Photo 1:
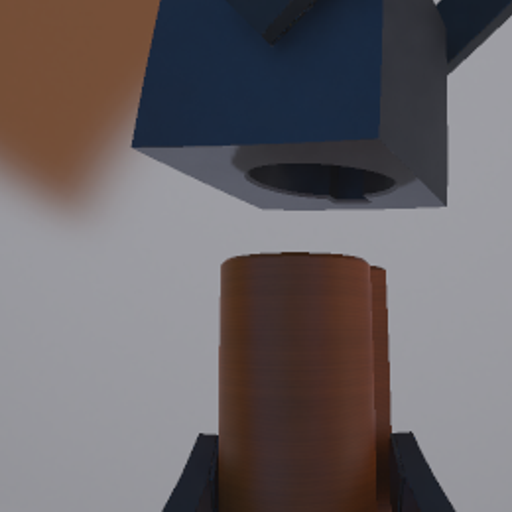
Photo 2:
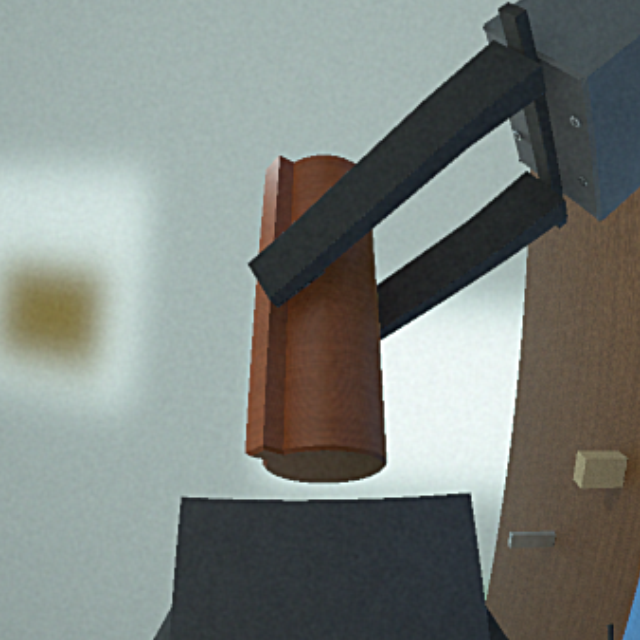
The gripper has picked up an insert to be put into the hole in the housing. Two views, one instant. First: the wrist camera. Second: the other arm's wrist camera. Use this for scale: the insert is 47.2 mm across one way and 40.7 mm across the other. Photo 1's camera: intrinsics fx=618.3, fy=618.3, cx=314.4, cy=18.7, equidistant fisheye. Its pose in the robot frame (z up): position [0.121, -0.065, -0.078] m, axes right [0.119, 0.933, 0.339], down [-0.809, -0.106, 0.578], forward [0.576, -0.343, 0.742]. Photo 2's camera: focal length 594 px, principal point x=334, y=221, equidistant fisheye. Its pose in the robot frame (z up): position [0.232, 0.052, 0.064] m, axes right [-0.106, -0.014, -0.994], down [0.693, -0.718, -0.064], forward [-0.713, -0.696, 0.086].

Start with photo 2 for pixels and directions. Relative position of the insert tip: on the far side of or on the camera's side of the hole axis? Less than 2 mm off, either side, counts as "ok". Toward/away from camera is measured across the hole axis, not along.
far side
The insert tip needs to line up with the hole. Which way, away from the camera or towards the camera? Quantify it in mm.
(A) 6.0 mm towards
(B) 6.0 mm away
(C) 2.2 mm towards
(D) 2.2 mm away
A
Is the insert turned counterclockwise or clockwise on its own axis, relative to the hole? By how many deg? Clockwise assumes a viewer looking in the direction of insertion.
counterclockwise, 37°
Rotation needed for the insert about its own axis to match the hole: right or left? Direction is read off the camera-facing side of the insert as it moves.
left
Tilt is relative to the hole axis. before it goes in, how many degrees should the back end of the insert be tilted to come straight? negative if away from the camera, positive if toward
-6°
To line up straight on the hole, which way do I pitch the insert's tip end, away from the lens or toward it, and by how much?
Toward the lens, 6°
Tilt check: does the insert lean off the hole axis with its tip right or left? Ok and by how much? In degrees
left, 1°
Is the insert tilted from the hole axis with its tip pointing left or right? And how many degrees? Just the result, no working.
left, 1°
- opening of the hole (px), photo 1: x=321, y=183
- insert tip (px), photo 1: x=295, y=263
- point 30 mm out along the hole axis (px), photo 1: x=313, y=289
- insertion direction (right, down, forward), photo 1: [0.07, -0.88, 0.47]
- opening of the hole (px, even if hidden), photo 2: x=327, y=529
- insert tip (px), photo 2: x=324, y=468
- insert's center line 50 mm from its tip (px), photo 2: x=324, y=336
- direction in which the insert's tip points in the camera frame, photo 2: [0.01, 0.76, -0.65]
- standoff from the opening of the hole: 22.8 mm
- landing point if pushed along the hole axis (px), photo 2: x=326, y=534
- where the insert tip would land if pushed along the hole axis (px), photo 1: x=302, y=184
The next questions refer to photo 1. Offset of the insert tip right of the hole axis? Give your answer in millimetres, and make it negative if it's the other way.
-5.4
